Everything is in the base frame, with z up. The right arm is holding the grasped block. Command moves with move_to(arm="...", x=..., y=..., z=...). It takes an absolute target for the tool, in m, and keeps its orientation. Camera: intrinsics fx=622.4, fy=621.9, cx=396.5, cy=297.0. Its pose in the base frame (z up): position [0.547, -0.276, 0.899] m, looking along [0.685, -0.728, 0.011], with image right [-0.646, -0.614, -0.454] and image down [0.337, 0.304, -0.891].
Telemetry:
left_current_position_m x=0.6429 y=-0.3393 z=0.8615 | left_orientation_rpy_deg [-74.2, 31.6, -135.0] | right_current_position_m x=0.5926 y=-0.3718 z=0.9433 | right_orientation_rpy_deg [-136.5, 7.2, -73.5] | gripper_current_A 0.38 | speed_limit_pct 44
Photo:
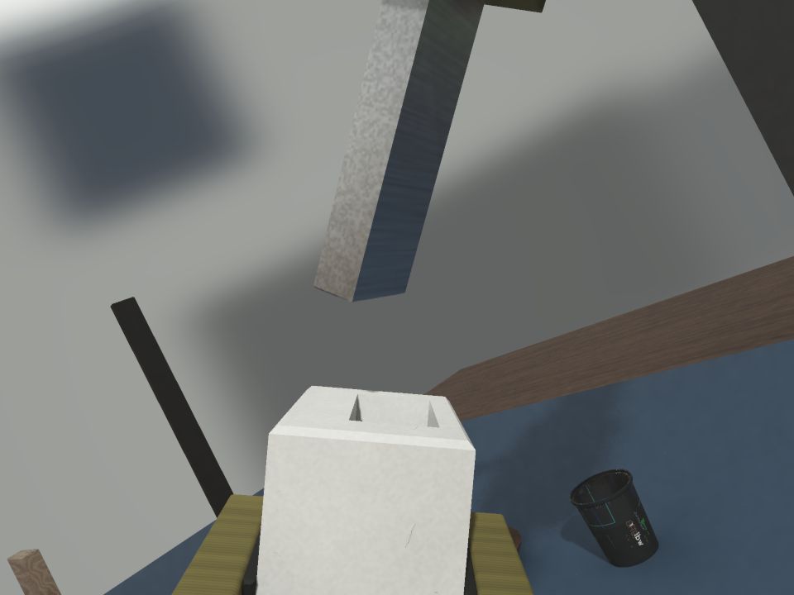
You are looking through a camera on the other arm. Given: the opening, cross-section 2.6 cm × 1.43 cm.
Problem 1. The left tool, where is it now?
x=0.6429 y=-0.3393 z=0.8615
